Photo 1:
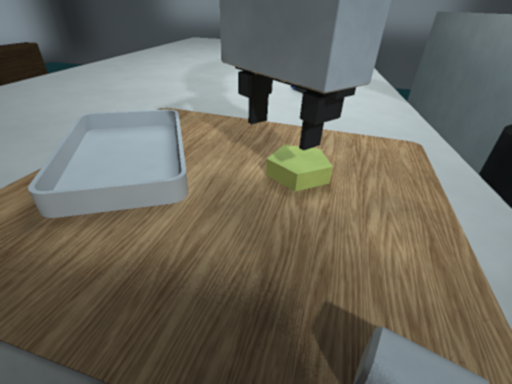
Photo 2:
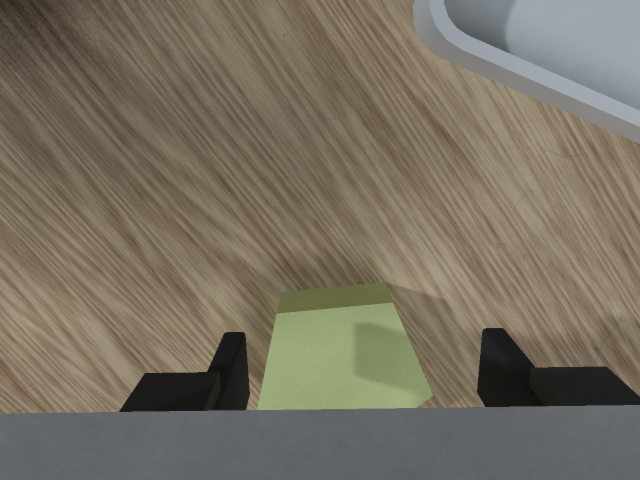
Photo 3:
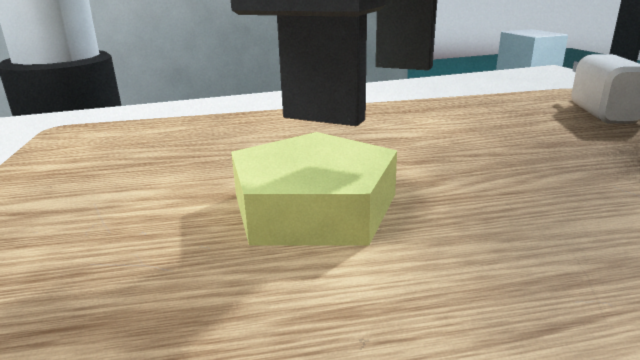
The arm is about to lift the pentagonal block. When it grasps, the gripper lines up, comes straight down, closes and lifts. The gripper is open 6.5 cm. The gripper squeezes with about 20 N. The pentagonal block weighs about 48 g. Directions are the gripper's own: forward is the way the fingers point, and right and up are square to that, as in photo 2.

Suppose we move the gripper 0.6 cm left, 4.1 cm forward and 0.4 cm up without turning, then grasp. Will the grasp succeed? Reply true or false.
true

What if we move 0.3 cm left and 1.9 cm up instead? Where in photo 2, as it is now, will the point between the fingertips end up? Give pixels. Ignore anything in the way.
[351, 299]

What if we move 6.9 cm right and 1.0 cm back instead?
[634, 380]
